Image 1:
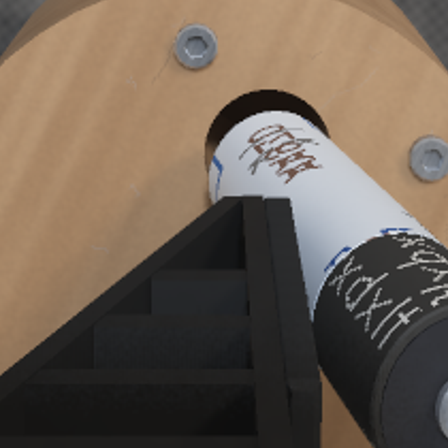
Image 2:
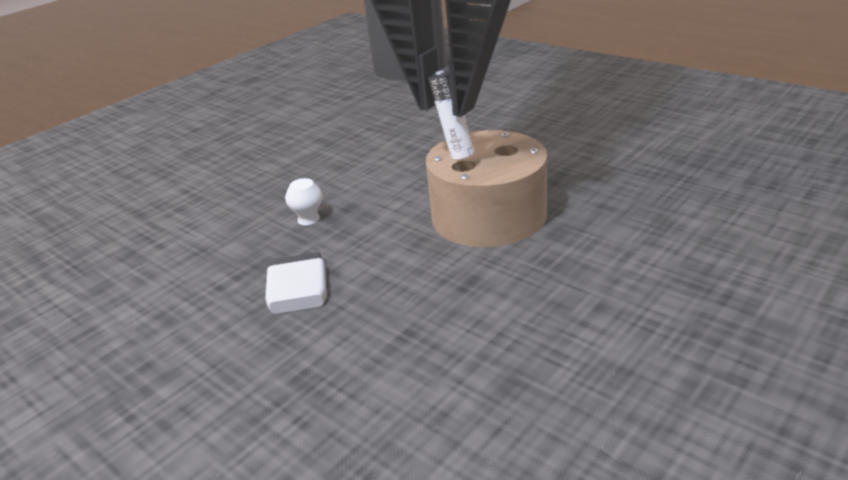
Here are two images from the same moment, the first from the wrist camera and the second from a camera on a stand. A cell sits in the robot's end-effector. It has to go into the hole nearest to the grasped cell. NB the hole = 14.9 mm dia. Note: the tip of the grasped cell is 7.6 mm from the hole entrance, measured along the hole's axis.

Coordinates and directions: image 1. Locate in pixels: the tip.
(270,174)

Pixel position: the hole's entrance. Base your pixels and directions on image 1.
(268,153)

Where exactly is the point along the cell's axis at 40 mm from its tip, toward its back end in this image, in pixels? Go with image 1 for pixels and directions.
(411,339)

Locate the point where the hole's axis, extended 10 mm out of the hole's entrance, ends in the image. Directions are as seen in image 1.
(271,182)

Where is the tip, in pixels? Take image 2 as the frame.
(463,154)

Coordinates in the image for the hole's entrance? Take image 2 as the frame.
(463,166)

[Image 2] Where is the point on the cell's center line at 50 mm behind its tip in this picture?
(440,74)

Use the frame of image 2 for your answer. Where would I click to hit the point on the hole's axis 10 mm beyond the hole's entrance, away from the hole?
(462,151)

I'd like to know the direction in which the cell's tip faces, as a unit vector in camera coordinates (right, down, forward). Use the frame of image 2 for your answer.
[0.28, 0.87, 0.40]

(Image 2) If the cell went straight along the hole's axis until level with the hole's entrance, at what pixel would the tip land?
(463,165)

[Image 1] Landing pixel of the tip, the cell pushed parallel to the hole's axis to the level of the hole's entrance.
(268,153)

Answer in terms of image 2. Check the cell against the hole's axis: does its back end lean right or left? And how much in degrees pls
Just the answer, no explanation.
left, 11 deg

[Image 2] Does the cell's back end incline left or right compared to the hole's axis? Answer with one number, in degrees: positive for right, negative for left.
-11

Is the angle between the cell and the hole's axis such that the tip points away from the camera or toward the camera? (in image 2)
toward

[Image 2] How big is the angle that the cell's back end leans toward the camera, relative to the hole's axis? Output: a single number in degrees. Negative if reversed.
-8

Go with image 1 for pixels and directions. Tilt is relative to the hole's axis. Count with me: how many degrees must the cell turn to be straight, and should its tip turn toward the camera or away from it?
2 degrees, away from the camera.

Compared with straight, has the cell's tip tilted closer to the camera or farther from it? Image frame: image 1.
Closer to the camera.
